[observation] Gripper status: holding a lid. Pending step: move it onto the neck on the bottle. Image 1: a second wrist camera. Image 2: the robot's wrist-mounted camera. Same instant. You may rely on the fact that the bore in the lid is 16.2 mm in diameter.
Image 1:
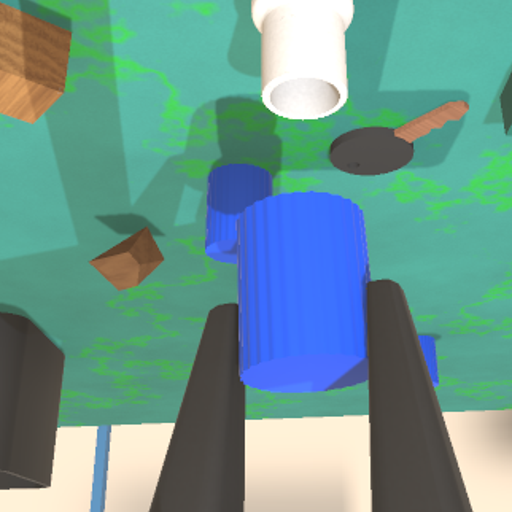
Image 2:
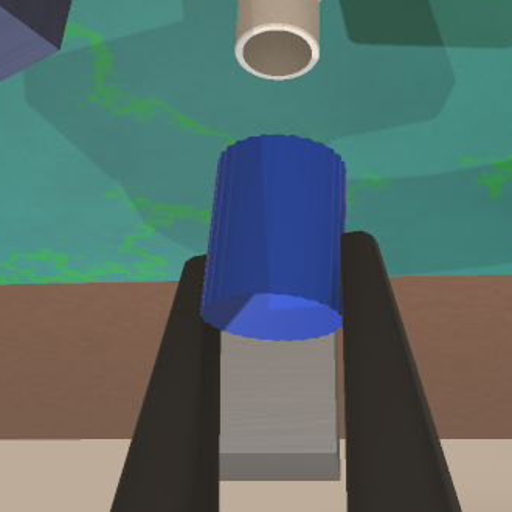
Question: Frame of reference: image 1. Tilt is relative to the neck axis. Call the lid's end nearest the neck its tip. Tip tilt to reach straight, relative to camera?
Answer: 2.6° toward the camera.
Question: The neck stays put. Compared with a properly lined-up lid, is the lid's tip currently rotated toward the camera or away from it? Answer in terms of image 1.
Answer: The tip is rotated 2.6° away from the camera.
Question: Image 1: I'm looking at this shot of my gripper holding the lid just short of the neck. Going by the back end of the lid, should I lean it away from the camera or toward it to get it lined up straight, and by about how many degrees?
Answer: Away from the camera, 2.6°
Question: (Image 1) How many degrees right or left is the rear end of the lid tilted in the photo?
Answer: 2.2° right.
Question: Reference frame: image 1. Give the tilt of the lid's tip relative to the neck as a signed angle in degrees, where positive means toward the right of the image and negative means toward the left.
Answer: -2.2°
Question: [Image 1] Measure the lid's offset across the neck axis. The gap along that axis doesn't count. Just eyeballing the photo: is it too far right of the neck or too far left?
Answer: It's too far left.
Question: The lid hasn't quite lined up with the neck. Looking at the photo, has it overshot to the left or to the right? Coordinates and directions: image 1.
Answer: It has overshot to the left.
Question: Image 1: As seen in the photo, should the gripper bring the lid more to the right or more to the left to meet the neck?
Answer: It should bring it more to the right.
